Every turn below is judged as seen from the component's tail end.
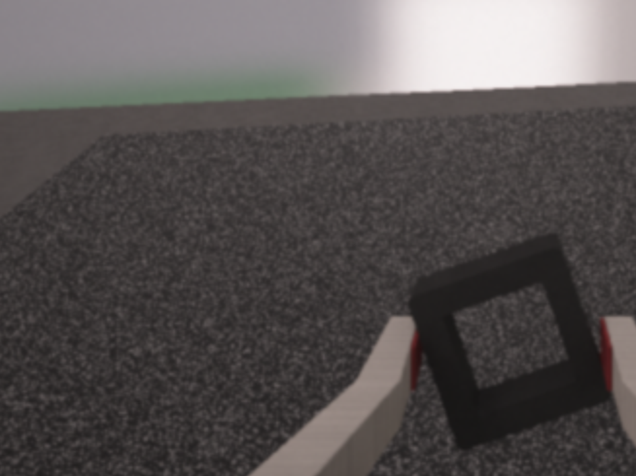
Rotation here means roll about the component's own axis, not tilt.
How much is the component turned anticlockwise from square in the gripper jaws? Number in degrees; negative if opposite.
+19
